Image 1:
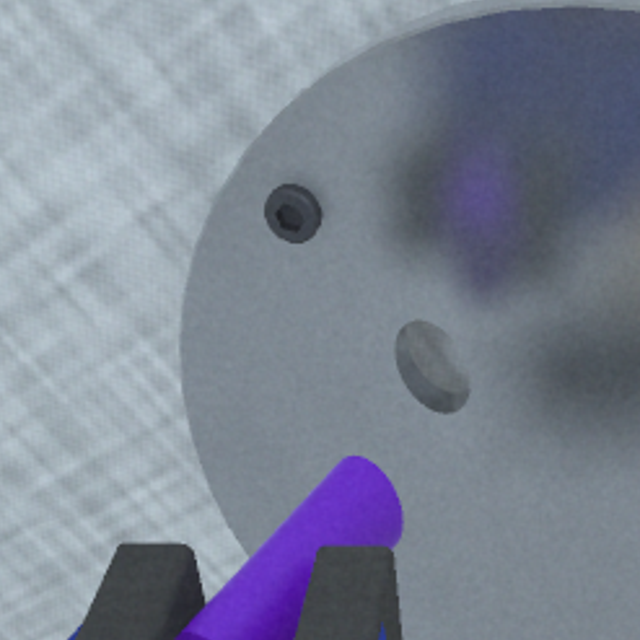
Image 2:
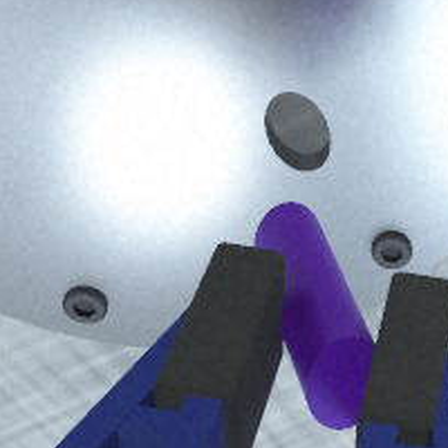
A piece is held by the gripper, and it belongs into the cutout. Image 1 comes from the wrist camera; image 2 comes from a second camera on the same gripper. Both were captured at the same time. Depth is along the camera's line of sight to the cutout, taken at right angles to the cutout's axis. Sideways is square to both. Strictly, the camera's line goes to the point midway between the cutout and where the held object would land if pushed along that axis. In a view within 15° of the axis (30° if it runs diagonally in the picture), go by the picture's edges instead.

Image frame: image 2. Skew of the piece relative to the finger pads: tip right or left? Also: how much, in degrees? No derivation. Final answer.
left, 24 deg
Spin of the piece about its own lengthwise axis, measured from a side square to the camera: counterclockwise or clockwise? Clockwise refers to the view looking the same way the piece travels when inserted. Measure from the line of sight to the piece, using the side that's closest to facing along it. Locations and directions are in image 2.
clockwise
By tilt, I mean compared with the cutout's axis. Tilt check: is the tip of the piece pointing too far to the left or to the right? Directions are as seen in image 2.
left
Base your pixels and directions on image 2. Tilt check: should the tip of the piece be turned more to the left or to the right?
right
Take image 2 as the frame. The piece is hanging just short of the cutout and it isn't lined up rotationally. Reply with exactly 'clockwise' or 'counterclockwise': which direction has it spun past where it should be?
clockwise
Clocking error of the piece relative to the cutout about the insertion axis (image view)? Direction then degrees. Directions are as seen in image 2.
CW 18 deg
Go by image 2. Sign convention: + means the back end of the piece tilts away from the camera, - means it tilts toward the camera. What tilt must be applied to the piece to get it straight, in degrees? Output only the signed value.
+4
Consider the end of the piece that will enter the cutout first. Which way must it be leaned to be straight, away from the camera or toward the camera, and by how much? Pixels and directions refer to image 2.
Toward the camera, 4°
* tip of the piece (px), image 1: (367, 504)
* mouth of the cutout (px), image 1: (432, 368)
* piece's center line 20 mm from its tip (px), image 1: (258, 630)
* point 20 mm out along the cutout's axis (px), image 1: (387, 463)
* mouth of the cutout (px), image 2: (298, 132)
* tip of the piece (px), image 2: (288, 246)
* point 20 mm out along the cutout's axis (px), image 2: (291, 211)
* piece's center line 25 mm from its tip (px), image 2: (340, 371)
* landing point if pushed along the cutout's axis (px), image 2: (298, 132)
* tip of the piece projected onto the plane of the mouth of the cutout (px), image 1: (432, 368)
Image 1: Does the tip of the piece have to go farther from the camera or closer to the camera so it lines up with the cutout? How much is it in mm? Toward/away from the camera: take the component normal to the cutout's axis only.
0.0 mm
